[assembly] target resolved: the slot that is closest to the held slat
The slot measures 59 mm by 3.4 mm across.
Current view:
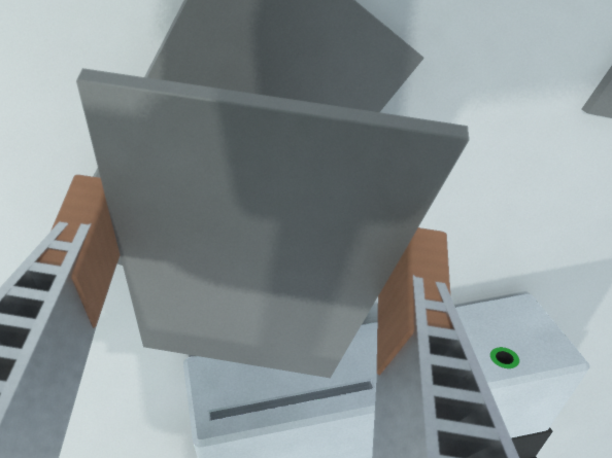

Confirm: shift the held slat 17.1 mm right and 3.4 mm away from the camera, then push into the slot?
No. Swing the held slat's rear end 7° left and 15° away from the camera, pivoting on its tip. Roll it 19° counterclockwise, as seen from its rear end. Then make that move, and slide it straight in.
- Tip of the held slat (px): x=236, y=358
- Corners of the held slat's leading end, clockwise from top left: x=145, y=338, x=330, y=369, x=330, y=378, x=143, y=347
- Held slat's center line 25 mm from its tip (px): x=242, y=321
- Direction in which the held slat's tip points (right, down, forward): [-0.05, 0.49, 0.87]
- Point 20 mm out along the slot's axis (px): x=291, y=365
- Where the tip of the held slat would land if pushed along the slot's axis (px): x=244, y=410
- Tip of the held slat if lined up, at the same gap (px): x=291, y=346
